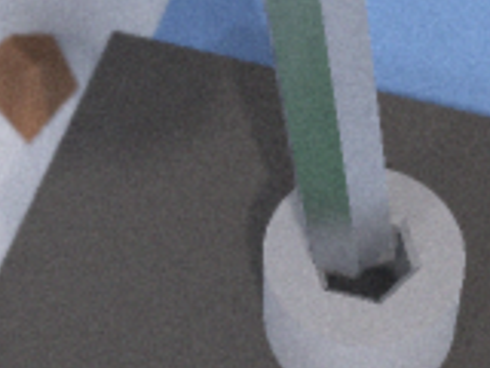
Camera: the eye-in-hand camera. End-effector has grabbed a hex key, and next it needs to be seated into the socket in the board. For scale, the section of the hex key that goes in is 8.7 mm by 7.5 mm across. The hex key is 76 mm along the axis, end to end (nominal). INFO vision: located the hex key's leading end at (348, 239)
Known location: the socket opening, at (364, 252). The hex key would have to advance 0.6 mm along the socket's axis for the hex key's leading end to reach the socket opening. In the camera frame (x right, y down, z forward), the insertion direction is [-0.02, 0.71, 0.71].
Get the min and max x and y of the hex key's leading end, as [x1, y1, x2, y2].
[311, 207, 386, 271]
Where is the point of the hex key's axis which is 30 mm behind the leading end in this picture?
(315, 15)
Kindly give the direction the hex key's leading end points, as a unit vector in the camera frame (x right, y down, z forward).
[0.10, 0.75, 0.66]
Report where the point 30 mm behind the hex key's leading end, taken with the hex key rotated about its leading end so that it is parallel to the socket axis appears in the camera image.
(360, 33)
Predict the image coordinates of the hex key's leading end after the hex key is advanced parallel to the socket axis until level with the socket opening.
(348, 242)
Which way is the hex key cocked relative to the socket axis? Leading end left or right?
Right
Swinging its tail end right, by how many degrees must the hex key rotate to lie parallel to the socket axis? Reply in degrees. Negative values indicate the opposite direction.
+7
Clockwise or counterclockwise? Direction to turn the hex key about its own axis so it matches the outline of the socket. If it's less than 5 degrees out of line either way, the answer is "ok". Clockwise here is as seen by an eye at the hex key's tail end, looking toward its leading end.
ok
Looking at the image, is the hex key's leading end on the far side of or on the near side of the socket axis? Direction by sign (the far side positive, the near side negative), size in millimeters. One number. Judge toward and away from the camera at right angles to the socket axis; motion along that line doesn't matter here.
+0.8
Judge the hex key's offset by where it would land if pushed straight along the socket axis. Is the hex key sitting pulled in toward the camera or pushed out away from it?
Pushed out away from the camera, 0.8 mm.
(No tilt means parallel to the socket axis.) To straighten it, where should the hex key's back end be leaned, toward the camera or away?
It should be leaned toward the camera.
